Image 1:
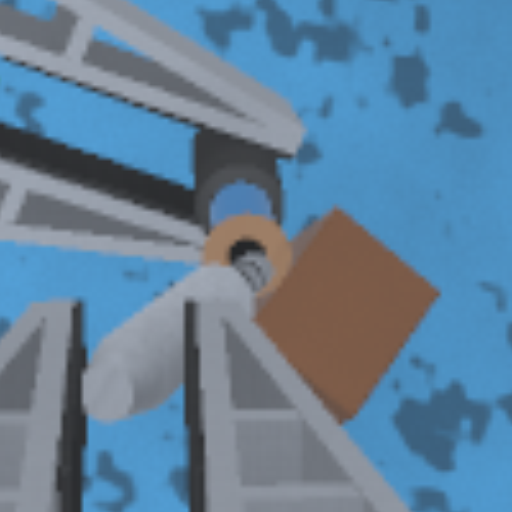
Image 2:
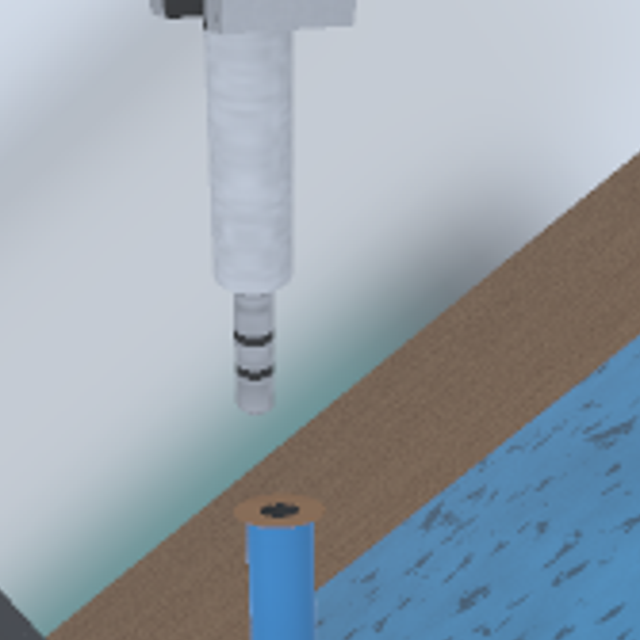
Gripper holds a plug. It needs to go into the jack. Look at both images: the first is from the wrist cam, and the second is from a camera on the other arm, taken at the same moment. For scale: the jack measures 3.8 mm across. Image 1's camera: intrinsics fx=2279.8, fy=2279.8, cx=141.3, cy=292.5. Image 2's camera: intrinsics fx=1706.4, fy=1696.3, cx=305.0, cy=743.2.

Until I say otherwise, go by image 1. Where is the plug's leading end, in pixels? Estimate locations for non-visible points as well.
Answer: x=256, y=269
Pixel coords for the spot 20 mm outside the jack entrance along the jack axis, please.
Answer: x=255, y=324
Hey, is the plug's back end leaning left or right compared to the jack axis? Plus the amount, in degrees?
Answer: Left, 16.0 degrees
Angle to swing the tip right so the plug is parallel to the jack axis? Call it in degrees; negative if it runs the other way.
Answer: -16.0
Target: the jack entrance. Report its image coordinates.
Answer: x=246, y=256
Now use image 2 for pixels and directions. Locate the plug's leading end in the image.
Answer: x=255, y=407
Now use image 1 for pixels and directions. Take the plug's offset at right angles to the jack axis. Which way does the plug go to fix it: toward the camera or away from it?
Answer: Away from the camera, 1.9 mm.
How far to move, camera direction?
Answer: 1.9 mm away from the camera.
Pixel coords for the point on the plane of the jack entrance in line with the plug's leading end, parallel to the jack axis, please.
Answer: x=251, y=237
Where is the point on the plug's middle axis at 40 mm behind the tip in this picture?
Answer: x=126, y=375
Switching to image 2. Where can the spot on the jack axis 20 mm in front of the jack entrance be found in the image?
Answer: x=274, y=300
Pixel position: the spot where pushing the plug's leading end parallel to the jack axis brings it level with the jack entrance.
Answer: x=259, y=512
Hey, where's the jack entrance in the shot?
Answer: x=280, y=510
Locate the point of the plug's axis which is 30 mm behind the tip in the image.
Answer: x=249, y=93
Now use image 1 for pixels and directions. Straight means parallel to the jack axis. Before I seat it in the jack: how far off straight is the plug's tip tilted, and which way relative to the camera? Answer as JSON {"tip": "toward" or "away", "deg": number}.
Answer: {"tip": "away", "deg": 8.2}
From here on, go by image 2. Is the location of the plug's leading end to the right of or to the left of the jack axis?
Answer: Left
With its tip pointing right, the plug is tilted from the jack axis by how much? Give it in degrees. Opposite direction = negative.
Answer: -0.8
